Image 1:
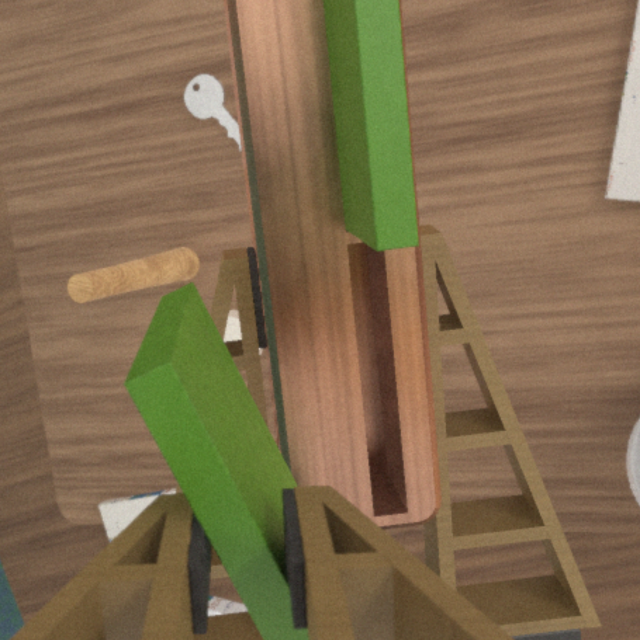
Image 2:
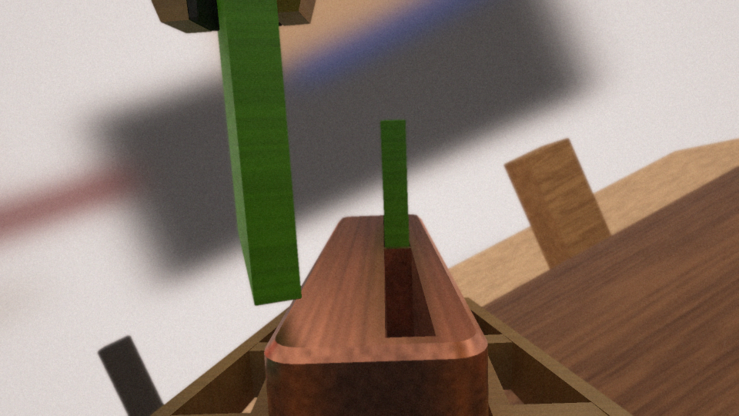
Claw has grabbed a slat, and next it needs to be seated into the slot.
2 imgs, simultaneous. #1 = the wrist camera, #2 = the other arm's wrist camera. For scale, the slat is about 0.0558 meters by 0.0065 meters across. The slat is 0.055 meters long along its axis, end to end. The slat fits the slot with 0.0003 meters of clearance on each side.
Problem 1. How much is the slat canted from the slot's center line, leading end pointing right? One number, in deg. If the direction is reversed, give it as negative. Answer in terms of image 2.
1
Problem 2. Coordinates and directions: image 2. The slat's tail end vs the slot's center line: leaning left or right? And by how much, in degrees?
1° left
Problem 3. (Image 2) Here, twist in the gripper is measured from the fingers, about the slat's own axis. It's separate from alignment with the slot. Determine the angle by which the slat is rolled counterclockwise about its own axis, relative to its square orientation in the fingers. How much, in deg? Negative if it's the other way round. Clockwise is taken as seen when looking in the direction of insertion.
23
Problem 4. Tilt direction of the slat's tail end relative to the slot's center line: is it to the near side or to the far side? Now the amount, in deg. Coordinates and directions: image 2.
1° to the near side
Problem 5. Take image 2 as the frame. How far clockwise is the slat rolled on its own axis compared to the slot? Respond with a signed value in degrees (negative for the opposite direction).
-19
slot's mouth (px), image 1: (378, 382)
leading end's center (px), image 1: (243, 417)
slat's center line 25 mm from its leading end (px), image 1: (244, 468)
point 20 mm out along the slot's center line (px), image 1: (398, 413)
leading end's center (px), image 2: (261, 256)
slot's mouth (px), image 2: (402, 279)
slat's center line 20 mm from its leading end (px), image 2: (251, 153)
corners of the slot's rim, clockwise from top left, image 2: (383, 249), (411, 248), (436, 336), (385, 337)
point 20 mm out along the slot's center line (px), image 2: (398, 178)
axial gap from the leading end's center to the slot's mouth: 6.0 mm
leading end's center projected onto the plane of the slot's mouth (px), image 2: (263, 286)
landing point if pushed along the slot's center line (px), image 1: (243, 407)
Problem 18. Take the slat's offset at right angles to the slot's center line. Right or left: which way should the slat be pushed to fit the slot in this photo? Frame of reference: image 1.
It should be pushed to the right.
